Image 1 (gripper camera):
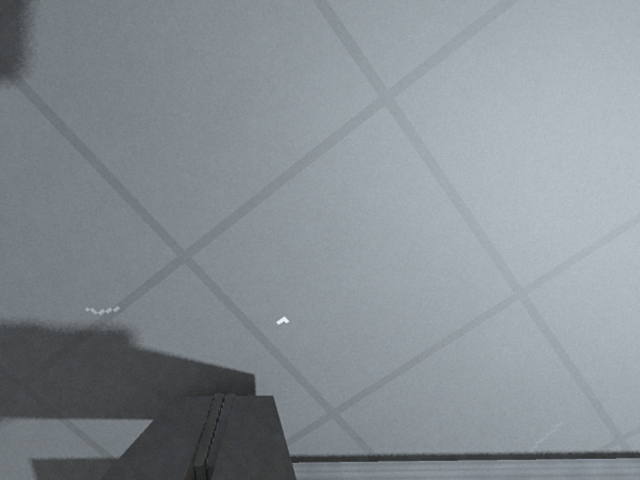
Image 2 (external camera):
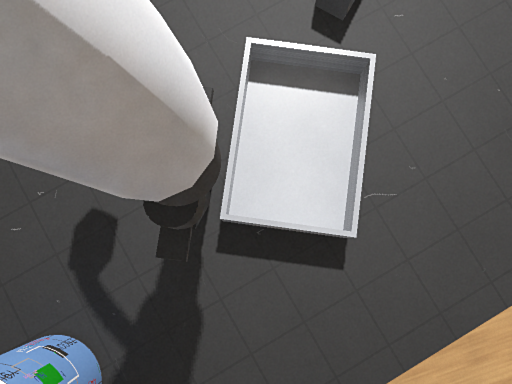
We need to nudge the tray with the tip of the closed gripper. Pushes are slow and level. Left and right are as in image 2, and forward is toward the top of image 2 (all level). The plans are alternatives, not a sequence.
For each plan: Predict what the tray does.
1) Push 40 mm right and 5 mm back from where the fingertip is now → It slides, and turns counterclockwise by about 15° (seen from above).
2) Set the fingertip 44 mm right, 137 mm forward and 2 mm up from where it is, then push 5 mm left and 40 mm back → It slides, and turns counterclockwise by about 10° (seen from above).
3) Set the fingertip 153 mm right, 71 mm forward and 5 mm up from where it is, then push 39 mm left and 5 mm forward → It slides, and turns counterclockwise by about 10° (seen from above).
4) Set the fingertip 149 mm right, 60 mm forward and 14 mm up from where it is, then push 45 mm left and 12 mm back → It slides along with almost no turn.
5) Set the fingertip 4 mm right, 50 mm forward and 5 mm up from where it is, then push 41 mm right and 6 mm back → It slides along with almost no turn.
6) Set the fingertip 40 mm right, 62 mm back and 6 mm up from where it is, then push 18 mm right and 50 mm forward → It slides along with almost no turn.
